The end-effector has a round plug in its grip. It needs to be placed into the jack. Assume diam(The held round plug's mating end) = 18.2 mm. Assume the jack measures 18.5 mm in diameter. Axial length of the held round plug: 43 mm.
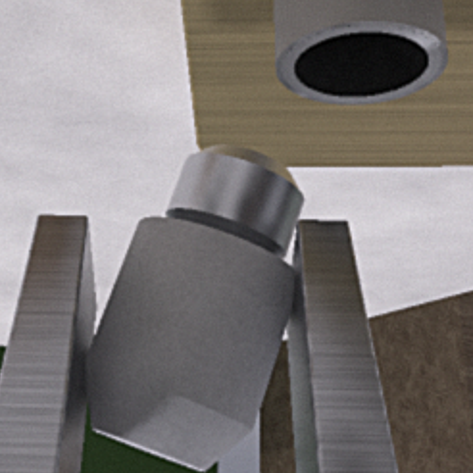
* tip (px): (250, 164)
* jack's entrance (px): (360, 66)
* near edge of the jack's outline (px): (363, 31)
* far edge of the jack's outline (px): (358, 96)
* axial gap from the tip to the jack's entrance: 10 mm
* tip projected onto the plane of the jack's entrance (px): (249, 104)
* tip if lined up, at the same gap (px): (364, 130)
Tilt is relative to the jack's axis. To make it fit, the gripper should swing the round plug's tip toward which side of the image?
Left
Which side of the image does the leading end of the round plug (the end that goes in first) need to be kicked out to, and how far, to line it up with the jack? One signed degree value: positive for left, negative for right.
19.2°
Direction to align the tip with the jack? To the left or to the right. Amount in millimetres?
right, 16 mm
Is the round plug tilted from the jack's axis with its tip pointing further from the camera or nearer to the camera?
nearer
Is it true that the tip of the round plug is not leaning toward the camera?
No
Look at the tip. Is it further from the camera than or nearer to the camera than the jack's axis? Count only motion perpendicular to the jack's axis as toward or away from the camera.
further
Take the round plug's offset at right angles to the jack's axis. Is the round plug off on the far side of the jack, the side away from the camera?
Yes
